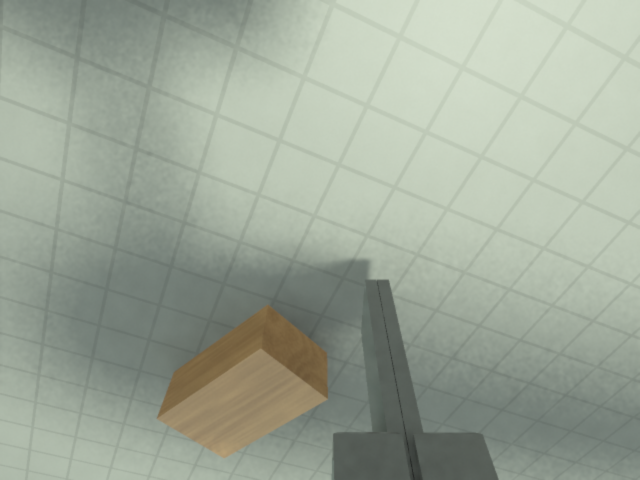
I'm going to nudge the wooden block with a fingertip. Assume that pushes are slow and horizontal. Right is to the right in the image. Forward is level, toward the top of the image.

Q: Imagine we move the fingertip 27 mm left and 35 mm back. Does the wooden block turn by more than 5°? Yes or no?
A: Yes
